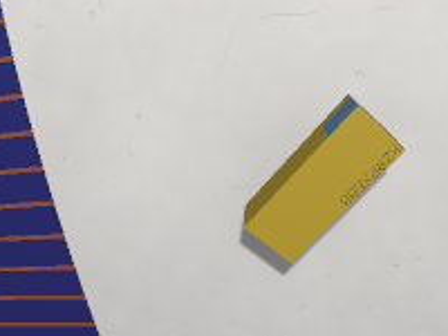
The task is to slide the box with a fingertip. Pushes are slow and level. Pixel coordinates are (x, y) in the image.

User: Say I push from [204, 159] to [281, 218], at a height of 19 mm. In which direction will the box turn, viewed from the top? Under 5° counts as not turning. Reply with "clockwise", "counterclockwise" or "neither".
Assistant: counterclockwise
